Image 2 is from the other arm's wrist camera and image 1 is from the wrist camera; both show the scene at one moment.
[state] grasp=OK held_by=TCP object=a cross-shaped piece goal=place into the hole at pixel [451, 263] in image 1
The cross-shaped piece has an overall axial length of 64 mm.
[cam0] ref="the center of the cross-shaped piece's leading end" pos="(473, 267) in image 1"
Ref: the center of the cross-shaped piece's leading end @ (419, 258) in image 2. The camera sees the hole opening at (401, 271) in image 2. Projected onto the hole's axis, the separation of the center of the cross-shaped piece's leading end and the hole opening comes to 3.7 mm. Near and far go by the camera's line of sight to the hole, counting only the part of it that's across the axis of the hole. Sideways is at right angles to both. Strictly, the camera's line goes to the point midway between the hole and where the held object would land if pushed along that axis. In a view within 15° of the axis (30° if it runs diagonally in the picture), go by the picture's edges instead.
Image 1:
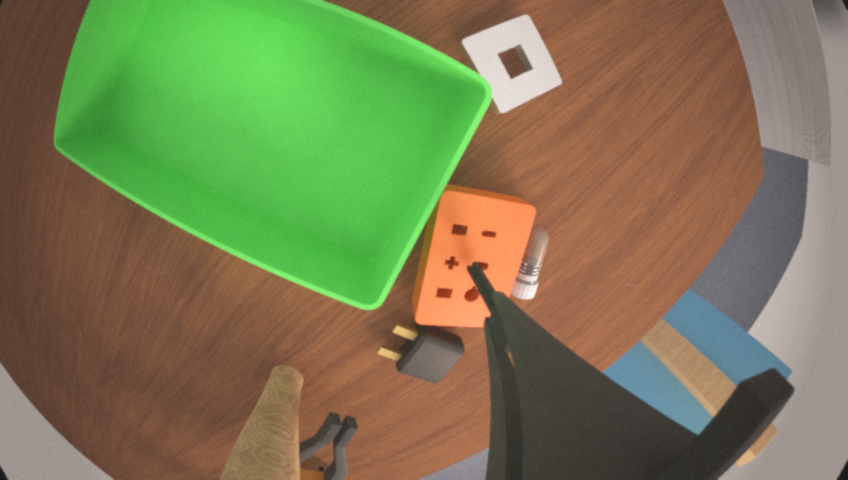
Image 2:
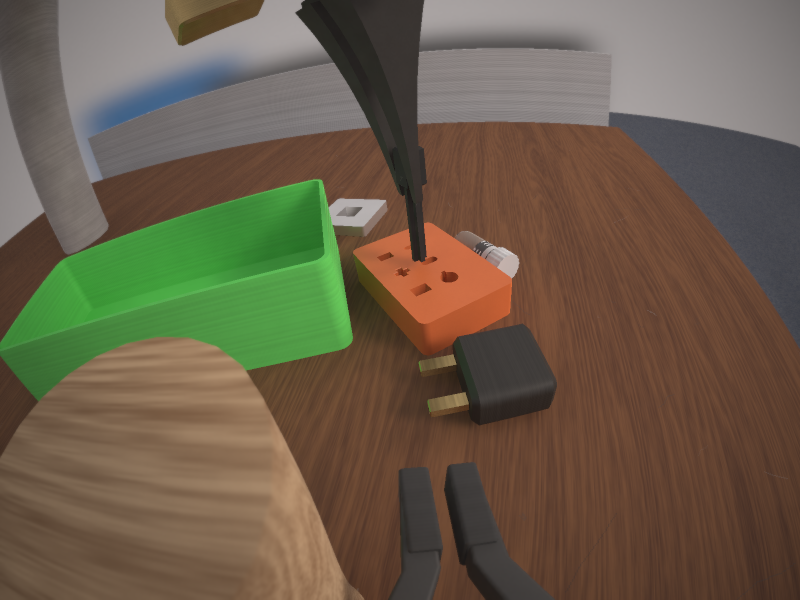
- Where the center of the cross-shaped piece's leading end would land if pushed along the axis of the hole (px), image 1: (471, 264)
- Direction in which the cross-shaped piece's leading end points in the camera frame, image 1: [-0.13, -0.37, 0.92]

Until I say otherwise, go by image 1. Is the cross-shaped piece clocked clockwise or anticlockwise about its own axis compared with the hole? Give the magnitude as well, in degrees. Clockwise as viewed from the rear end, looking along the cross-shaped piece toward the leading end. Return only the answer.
0 deg
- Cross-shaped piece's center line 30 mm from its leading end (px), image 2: (414, 209)
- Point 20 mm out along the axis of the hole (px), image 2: (397, 240)
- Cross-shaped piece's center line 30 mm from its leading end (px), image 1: (490, 297)

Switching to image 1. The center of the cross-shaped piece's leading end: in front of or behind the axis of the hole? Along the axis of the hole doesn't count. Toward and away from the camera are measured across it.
Behind
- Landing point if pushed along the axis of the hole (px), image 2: (420, 264)

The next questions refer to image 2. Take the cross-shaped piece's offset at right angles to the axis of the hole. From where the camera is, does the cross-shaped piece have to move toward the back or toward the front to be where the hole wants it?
front

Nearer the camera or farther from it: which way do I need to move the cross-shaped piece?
Nearer the camera.
